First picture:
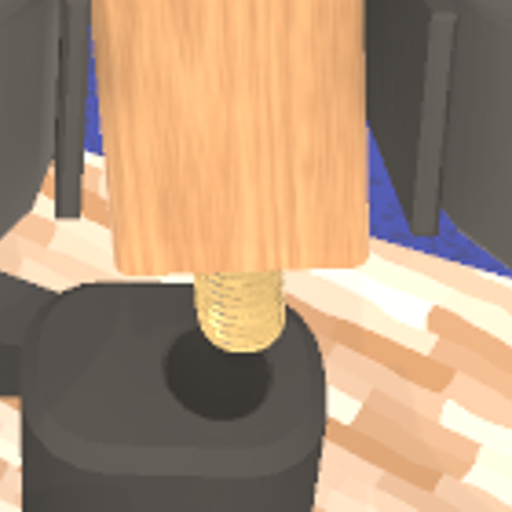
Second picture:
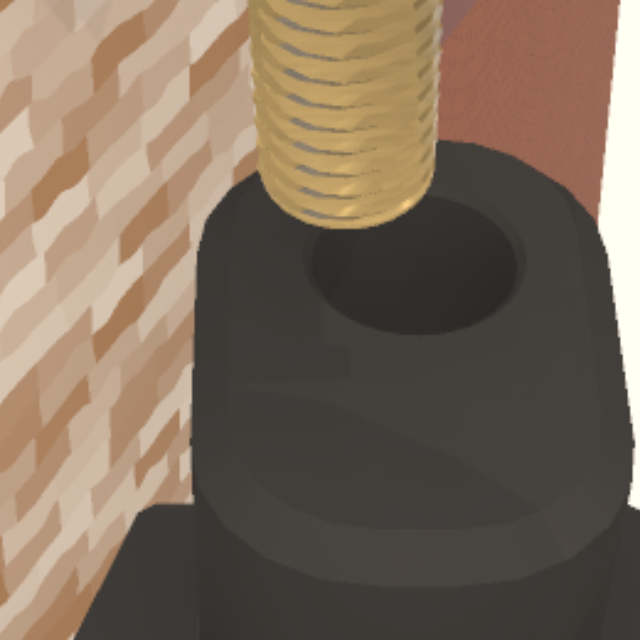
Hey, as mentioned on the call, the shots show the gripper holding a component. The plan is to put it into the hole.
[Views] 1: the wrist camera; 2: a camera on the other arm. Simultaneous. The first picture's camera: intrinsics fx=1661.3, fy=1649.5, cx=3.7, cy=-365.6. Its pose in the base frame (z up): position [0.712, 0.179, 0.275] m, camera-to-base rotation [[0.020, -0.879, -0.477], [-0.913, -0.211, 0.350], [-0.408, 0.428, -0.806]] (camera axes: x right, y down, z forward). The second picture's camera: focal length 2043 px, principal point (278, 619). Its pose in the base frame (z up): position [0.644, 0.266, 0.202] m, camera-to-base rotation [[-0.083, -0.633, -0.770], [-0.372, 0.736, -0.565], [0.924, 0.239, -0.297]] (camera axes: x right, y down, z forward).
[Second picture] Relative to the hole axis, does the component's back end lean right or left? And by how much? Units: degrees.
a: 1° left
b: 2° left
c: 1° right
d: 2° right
b
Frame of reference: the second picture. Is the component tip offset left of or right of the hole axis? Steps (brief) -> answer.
Tip at (347, 167), hole at (414, 256)
Gap along the axis ≈ 3.3 mm
Pushed straight in, it lands at (345, 223)
Its miss has a component of 70.9 px left
Scale that way ≈ 22.2 px/mm
Offset = 70.9 / 22.2 = 3.2 mm
Final answer: left
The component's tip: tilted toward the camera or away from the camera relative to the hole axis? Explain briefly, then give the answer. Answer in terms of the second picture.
If it were straight, the component would be seen about 50° from end-on
It's seen about 44° from end-on
Its back end leans 50 - 44 = 6° toward the camera, so its tip points away from the camera
Final answer: away
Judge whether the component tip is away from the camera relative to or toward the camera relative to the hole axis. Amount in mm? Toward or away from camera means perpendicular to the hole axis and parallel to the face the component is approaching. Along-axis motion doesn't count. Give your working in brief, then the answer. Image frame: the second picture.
The second picture: tip at (347, 167), hole at (414, 256)
The first picture: tip at (241, 316), hole at (217, 368)
Let g be the gap along the axis, d the offset away from the second picture's camera, and s the offset to the right in the second picture
s ≈ -3.2 mm
In the second picture it looks 3.7 mm out along the axis: 0.74 g + 0.67 d + 0.02 s = 3.7
In the first picture it looks 1.7 mm across the axis (right is positive): 1.0 d + 0.08 s = 1.7
Solving: g = 3.3 mm, d = 2.0 mm
Final answer: 2.0 mm away
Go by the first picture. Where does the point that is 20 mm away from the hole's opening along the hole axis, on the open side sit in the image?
(230, 225)
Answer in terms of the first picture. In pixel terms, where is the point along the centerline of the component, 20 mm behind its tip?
(232, 162)
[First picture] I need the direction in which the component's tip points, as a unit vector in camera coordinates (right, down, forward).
[0.11, 0.85, 0.51]
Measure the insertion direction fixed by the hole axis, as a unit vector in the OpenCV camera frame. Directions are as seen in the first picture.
[0.02, 0.84, 0.55]
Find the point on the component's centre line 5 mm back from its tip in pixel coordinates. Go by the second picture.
(346, 82)
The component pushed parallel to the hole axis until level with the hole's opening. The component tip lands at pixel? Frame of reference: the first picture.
(239, 338)
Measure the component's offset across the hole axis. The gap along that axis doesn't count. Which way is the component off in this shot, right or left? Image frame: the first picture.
It's off to the right.
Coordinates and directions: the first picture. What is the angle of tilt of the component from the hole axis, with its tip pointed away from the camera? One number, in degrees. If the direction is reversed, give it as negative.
-1
